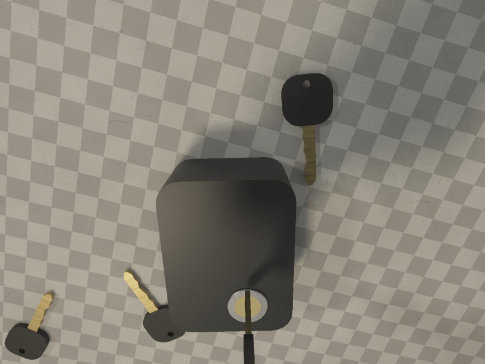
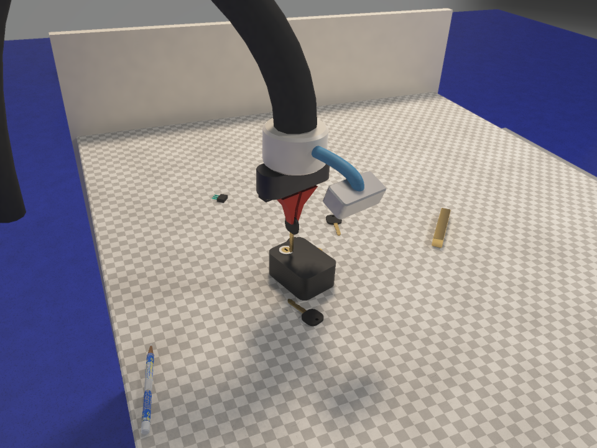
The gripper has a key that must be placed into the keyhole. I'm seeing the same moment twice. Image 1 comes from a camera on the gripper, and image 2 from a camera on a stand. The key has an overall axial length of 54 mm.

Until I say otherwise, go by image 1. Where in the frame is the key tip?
x=247, y=292
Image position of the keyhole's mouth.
x=247, y=306
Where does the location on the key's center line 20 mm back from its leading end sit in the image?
x=248, y=326
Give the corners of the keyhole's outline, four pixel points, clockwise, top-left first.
x=244, y=301, x=250, y=301, x=250, y=312, x=244, y=312
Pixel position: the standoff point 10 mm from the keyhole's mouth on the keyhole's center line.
x=247, y=323
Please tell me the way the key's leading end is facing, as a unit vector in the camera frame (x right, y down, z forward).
[0.00, -0.33, 0.94]
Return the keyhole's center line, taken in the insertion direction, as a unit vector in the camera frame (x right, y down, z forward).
[0.00, -0.33, 0.94]
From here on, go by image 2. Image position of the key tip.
x=291, y=252
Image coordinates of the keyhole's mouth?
x=286, y=249
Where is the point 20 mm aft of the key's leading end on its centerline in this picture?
x=291, y=239
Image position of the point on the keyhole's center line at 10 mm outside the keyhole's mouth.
x=286, y=243
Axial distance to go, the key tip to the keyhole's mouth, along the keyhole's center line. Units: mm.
2 mm
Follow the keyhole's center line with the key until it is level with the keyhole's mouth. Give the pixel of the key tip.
x=290, y=253
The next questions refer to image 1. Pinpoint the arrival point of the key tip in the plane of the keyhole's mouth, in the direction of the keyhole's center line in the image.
x=247, y=288
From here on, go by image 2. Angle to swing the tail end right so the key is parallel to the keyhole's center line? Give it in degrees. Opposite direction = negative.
0.0
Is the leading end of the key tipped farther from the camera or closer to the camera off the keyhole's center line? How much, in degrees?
0.0 degrees
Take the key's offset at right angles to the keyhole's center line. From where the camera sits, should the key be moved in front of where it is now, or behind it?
behind
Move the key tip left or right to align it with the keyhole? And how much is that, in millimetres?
6 mm left
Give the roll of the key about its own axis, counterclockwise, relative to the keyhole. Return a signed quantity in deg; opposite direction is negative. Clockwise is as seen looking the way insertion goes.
0.0
